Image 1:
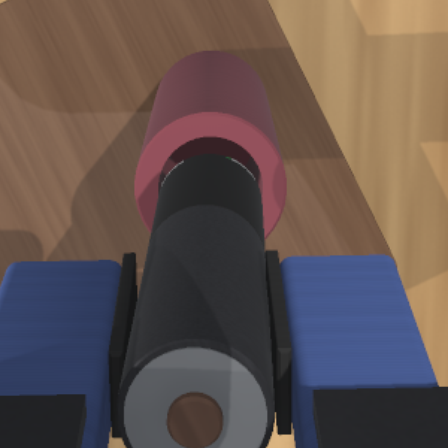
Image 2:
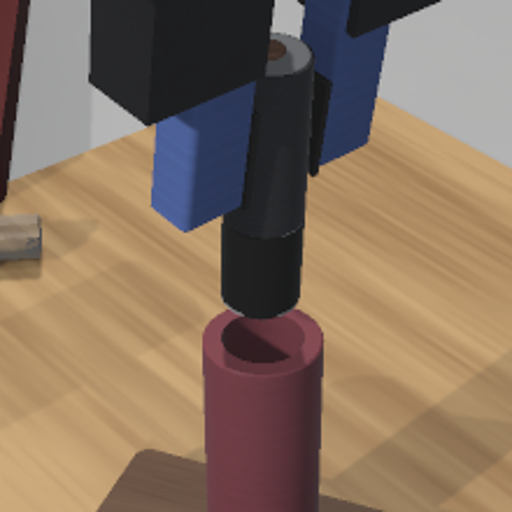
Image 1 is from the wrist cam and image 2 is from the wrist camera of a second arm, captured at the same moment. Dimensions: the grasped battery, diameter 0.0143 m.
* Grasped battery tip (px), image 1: (210, 203)
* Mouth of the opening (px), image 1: (210, 188)
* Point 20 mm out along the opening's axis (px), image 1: (210, 235)
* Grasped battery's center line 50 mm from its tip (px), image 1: (195, 416)
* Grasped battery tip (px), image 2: (260, 294)
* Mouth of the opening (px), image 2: (263, 337)
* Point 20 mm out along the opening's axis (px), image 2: (263, 247)
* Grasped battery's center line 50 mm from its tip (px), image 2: (270, 53)
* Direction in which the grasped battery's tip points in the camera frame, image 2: [-0.06, 0.77, 0.64]
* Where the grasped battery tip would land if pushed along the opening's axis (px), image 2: (260, 335)
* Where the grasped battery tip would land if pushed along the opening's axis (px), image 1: (210, 183)
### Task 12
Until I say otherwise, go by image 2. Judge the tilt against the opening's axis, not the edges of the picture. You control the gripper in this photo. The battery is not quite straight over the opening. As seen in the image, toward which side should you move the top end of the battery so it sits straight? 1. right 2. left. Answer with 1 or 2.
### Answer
2
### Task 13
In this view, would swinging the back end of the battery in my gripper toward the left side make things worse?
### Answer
No
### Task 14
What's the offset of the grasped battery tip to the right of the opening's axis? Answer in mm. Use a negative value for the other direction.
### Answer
-0.5
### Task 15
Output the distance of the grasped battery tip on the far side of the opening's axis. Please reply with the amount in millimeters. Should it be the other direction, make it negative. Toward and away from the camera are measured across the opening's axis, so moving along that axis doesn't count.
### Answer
0.5
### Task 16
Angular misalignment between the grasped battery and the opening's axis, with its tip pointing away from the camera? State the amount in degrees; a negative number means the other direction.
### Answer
3.9
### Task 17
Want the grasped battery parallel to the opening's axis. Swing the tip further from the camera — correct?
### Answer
No
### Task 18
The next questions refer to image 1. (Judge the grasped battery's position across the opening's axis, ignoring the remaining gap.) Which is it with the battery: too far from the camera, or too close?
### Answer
Too close to the camera, 0.7 mm.
